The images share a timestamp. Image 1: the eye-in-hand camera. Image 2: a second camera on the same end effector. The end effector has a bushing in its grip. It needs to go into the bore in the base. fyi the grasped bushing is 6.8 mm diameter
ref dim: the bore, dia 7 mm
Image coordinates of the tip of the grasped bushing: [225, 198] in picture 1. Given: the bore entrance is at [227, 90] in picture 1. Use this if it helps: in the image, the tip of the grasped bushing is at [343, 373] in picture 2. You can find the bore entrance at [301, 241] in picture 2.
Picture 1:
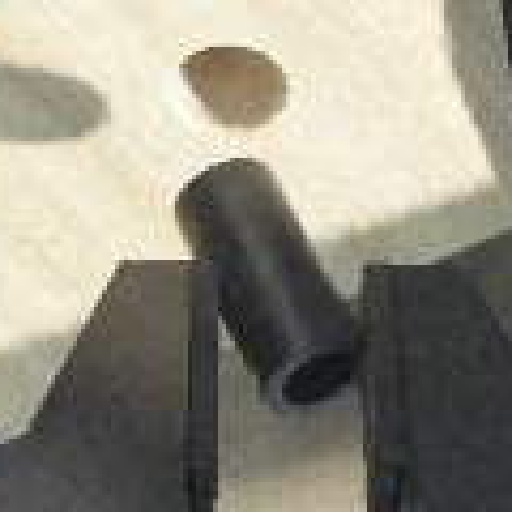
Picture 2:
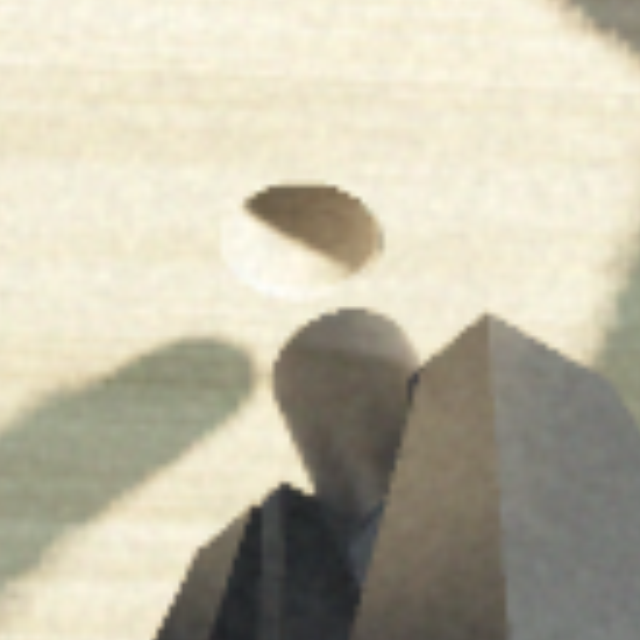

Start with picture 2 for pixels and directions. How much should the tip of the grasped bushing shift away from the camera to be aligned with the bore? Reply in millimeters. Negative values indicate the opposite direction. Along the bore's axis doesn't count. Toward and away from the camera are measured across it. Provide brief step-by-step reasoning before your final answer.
Picture 2: leading end at [343, 373], bore at [301, 241]
Picture 1: leading end at [225, 198], bore at [227, 90]
Let g be the gap along the axis, d the offset away from picture 2's camera, and s the offset to the right in picture 2
s ≈ 2.0 mm
In picture 2 it looks 6.0 mm out along the axis: 0.7 g + 0.71 d - 0.01 s = 6.0
In picture 1 it looks -0.1 mm across the axis (right is positive): -0.79 d + 0.61 s = -0.1
Solving: g = 6.9 mm, d = 1.7 mm
=> -1.7
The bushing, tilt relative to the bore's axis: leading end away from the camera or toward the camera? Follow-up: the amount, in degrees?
17° away
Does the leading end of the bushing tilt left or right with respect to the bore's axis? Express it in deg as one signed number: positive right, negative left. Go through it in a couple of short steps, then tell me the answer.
Leading end at [343, 373]
10 mm back along its center line: [400, 491]
If it were straight, that would be at [344, 545]
The difference has a component of 55.7 px right
At about 23.46 px/mm, that's 55.7 / 23.46 = 2.4 mm
Its tail end leans asin(2.4 / 10) = 14° that way, so its leading end points left
=> -14
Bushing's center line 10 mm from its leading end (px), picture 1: [287, 318]
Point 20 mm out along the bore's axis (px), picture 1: [225, 338]
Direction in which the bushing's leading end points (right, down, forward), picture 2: [-0.22, -0.51, 0.83]
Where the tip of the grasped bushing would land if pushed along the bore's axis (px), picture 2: [343, 266]
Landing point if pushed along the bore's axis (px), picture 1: [226, 119]
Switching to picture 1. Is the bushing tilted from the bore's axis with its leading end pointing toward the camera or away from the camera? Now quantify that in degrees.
1° toward
